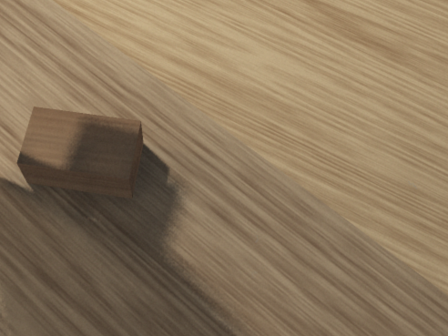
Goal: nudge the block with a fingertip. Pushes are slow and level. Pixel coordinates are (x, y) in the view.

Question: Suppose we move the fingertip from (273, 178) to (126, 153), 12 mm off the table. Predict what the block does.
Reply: It slides along with almost no turn.
